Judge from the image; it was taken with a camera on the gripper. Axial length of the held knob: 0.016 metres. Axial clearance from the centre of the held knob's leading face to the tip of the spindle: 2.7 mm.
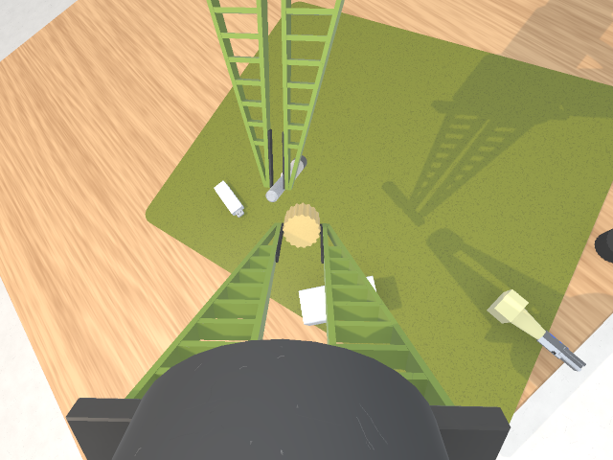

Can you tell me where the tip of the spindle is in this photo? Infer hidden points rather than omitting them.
[271, 197]

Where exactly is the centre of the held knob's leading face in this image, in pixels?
[302, 219]

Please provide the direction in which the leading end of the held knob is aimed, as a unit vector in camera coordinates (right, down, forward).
[0.02, -0.46, 0.89]

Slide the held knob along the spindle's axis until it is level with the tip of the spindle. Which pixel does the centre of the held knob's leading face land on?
[303, 217]

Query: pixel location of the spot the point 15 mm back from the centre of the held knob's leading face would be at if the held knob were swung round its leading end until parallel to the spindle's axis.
[295, 231]

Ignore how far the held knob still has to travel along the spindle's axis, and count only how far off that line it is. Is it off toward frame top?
No

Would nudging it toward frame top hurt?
No

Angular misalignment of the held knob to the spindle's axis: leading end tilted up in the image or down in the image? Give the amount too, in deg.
down, 1°

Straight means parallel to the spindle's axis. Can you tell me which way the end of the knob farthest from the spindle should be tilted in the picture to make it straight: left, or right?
Left

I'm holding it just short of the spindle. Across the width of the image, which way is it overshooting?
To the right.

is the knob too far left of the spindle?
no
